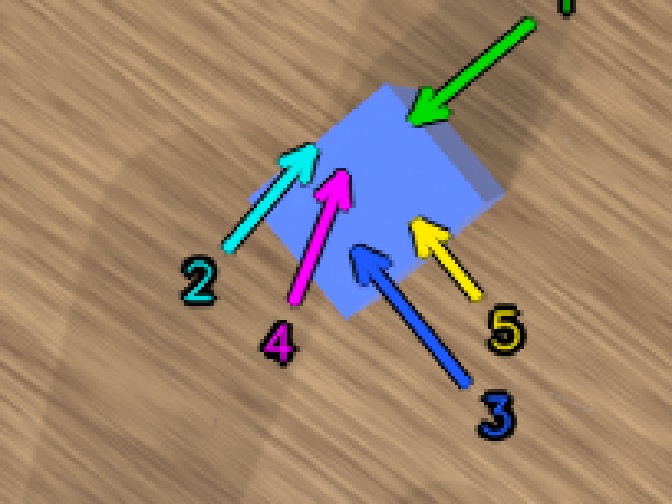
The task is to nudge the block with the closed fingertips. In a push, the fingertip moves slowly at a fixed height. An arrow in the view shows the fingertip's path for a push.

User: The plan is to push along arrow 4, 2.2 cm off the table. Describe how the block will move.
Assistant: It slides, and turns clockwise by about 40° (seen from above).

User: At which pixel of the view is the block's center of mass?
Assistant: (385, 195)

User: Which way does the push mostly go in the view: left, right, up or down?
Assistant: up
